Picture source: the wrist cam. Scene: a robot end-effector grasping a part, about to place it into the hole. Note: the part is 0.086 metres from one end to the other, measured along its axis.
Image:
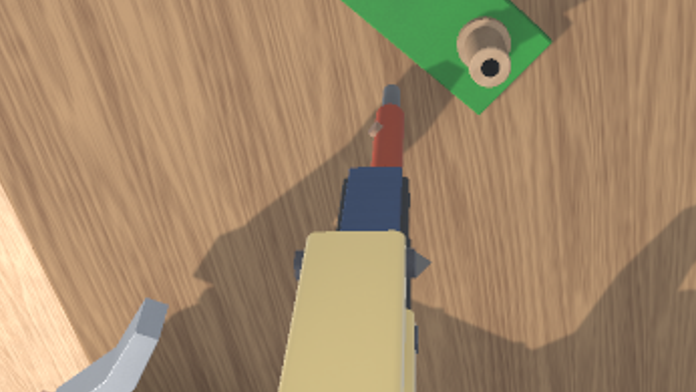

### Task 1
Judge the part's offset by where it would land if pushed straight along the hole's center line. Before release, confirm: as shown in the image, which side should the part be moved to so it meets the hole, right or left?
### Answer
Right
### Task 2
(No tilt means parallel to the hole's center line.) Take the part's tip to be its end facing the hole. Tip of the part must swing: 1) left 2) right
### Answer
1
